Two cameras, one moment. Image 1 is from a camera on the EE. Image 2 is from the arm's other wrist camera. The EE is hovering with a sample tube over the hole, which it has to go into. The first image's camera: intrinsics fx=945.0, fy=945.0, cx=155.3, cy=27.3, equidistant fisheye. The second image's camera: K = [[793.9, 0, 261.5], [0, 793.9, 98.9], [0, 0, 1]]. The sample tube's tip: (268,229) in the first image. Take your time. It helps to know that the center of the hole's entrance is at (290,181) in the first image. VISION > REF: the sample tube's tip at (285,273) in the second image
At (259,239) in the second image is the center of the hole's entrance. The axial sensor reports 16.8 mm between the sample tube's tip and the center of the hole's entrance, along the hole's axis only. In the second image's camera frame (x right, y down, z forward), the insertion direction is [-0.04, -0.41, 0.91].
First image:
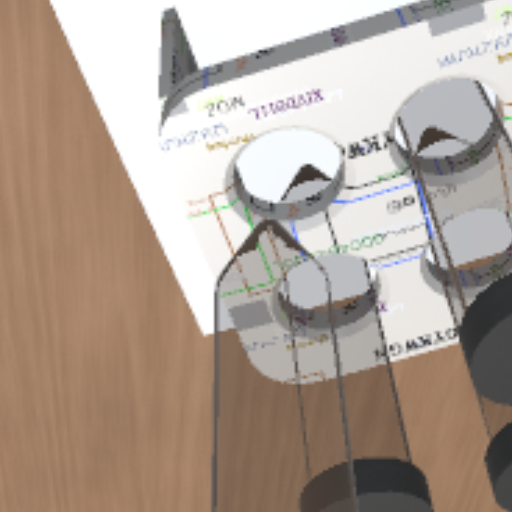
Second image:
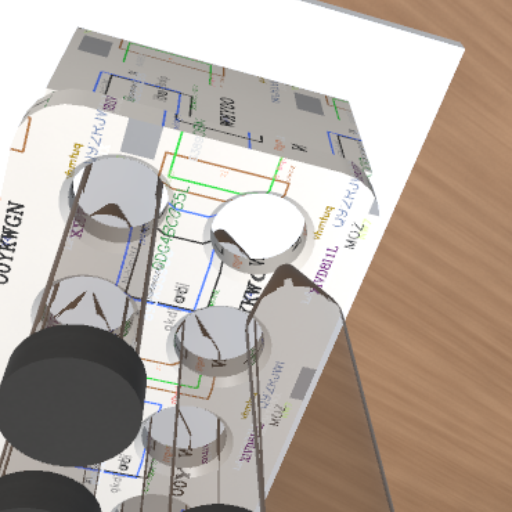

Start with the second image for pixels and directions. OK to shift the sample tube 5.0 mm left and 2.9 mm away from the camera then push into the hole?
Not yet. Tilt the sample tube's tail end 2 degrees left, pivoting on its tip. Then make that move, and slide it straight in.
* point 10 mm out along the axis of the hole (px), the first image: (295,213)
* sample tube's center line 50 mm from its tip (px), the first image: (281,455)
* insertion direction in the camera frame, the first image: [0.03, -0.44, 0.90]
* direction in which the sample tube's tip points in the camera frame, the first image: [0.06, -0.42, 0.90]
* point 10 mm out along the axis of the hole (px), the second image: (260,266)
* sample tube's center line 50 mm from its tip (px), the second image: (321,484)
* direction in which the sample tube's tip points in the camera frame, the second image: [-0.08, -0.40, 0.91]
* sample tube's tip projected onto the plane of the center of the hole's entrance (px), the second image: (280,226)
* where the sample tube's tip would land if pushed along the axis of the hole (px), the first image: (261,174)
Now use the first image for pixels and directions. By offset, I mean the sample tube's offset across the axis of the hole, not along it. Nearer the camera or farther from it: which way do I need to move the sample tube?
Farther from it.
